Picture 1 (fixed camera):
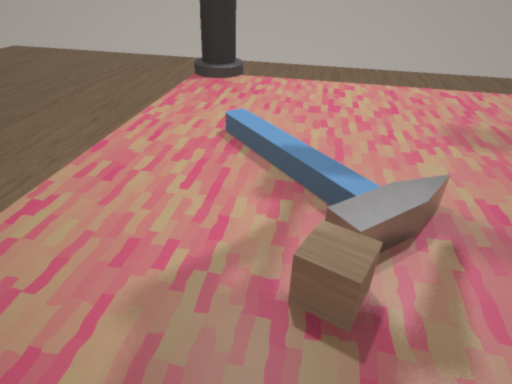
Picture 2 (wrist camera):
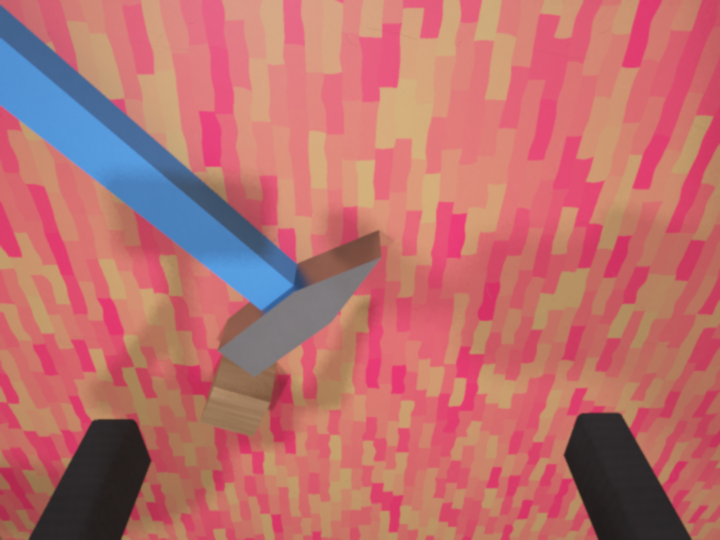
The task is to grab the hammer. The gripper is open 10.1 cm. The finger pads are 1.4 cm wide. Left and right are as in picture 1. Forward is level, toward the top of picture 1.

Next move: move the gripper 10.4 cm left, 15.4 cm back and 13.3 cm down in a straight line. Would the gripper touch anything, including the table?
No.
